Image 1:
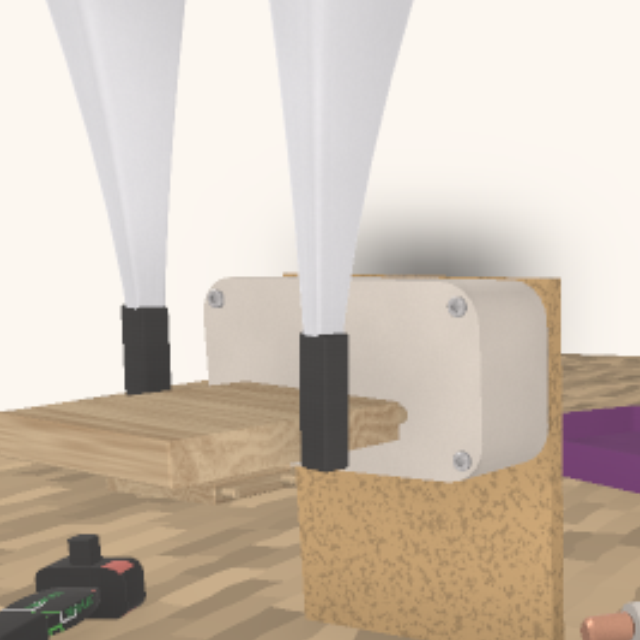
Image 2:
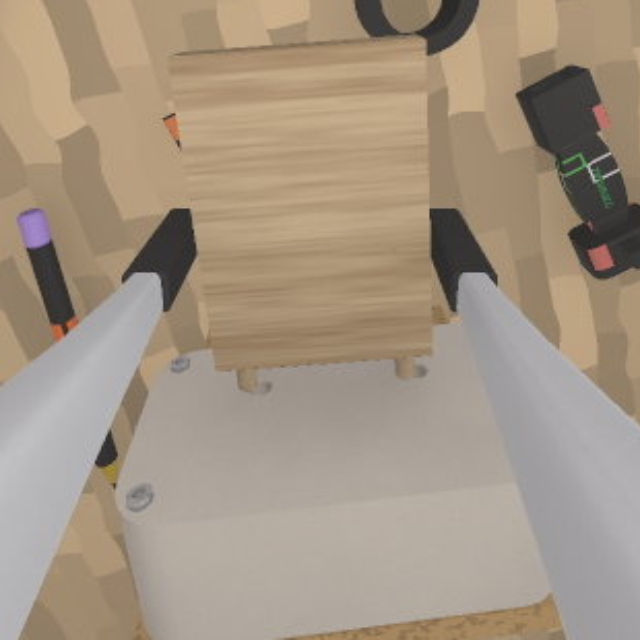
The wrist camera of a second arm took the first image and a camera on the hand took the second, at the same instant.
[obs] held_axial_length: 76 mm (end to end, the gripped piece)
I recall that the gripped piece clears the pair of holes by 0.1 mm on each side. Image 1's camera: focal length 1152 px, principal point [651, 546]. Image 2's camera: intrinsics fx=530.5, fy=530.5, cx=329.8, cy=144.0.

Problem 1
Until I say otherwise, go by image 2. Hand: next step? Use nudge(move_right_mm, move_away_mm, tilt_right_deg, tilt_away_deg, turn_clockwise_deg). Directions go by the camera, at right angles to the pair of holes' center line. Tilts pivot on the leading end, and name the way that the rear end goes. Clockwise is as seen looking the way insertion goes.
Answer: nudge(2.8, 0.7, 0, 0, -3)

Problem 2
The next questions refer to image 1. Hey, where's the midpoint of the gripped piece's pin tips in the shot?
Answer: [342, 405]

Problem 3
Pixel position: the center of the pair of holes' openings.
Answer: [334, 407]

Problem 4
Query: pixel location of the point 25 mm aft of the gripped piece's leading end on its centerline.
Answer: [270, 417]

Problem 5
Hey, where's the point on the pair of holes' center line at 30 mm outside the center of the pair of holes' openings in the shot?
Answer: [245, 422]

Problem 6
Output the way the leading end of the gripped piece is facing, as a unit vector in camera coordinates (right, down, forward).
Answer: [0.43, -0.22, 0.88]

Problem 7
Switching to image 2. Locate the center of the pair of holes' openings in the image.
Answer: [338, 378]

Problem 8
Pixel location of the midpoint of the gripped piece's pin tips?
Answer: [326, 380]

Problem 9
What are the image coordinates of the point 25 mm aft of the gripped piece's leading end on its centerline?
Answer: [318, 283]

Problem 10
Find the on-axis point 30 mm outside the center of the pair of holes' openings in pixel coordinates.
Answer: [329, 260]

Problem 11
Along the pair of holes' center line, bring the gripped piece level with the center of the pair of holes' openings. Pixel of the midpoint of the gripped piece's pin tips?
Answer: [326, 381]

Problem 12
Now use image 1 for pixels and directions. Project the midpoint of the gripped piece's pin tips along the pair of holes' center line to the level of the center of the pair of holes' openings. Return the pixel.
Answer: [343, 405]
